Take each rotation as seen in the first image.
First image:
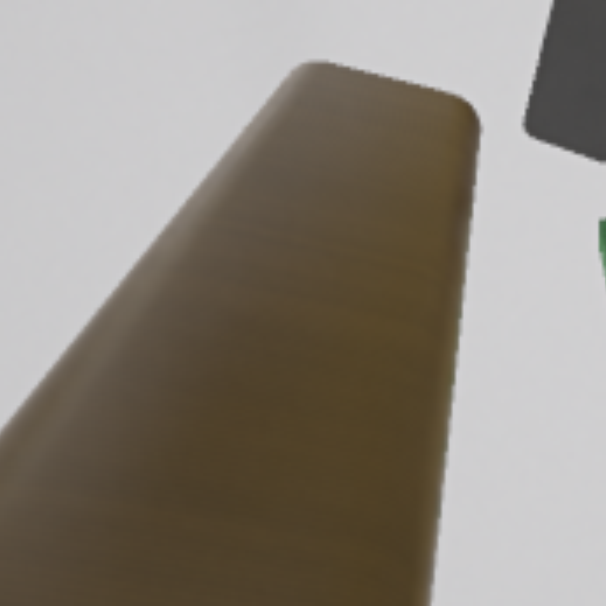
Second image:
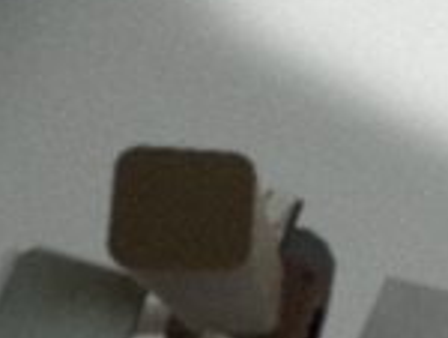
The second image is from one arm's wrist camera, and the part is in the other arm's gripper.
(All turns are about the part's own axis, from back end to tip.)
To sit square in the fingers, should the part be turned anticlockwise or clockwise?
Anticlockwise

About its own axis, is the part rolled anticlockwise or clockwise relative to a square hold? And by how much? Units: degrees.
Clockwise, 16°
